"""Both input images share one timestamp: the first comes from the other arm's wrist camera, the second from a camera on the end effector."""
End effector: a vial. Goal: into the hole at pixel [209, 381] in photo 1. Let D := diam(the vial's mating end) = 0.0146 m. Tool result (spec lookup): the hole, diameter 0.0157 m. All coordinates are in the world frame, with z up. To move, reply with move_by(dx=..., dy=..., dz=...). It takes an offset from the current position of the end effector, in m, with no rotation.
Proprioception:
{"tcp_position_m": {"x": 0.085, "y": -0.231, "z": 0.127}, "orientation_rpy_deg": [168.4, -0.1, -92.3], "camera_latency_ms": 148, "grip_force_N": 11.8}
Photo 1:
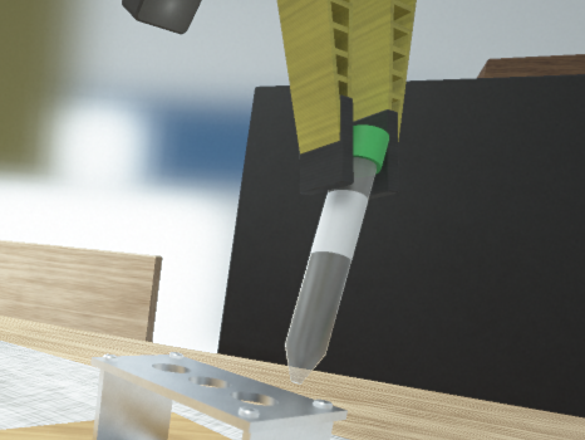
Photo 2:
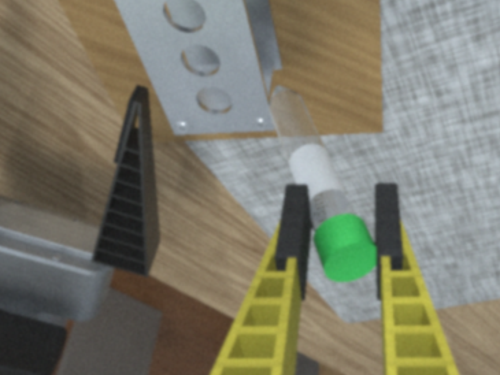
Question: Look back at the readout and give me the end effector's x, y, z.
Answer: {"x": 0.085, "y": -0.231, "z": 0.127}
